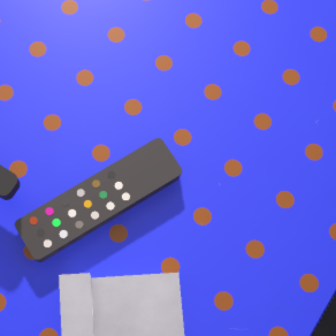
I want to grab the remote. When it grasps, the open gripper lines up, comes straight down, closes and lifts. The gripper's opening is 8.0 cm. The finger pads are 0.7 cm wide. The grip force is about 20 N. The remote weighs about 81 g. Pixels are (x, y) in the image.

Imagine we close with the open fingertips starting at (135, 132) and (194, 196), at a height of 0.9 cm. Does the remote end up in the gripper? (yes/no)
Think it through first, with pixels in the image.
Way in: clear.
The fingers overlap it by 0.8 cm from their tips.
Width at the pads: 4.1 cm
Once gripped, the pads press on it about 5° from head-on.
Weight: about 81 g
Center of mass: (99, 199), 6.7 cm horizontally from the middle of where it's gripped
The pads can hold that.
Answer: yes
